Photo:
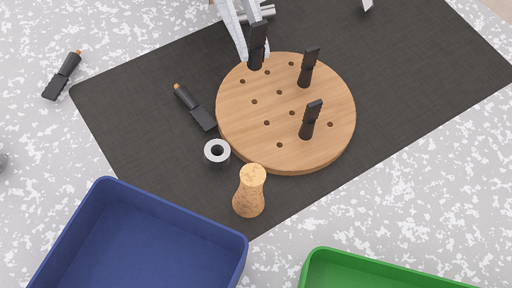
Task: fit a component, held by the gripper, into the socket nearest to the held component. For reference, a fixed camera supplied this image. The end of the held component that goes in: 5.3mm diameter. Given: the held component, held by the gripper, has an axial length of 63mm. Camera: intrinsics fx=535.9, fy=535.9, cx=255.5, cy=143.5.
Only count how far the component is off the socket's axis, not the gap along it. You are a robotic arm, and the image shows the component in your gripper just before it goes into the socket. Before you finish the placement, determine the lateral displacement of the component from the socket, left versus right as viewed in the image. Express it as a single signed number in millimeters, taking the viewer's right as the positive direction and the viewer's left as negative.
-4 mm
